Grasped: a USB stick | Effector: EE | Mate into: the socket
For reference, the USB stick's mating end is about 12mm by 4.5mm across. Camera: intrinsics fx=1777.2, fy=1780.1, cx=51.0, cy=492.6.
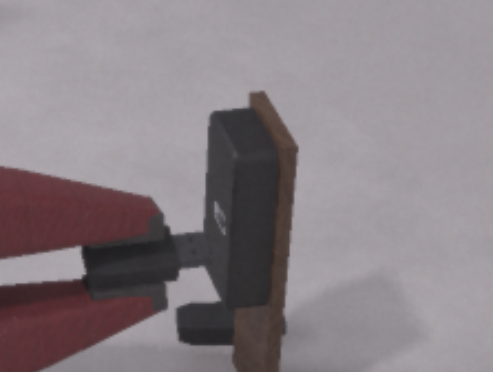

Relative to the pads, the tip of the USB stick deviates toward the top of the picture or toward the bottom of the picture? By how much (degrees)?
0 degrees
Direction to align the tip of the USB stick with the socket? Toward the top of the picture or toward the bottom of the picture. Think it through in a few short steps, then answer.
Tip at [208, 248], socket at [220, 217]
Gap along the axis ≈ 9.4 mm
Pushed straight in, it lands at [235, 244]
Its miss has a component of 28.7 px toward the bottom of the picture
Scale that way ≈ 2.97 px/mm
Offset = 28.7 / 2.97 = 9.7 mm
Final answer: up
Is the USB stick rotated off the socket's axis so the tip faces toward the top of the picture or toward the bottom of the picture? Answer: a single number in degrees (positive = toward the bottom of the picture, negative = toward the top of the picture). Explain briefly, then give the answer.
Tip at [208, 248]
30 mm back along its center line: [120, 258]
If it were straight, that would be at [121, 258]
The difference has a component of 0.1 px toward the bottom of the picture
At about 3.04 px/mm, that's 0.1 / 3.04 = 0.0 mm
Its rear end leans asin(0.0 / 30) = 0° that way
Final answer: 0
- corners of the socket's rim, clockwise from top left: [215, 201], [225, 221], [224, 233], [214, 214]
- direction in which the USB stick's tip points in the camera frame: [0.98, -0.14, 0.13]
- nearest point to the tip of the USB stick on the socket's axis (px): [193, 221]
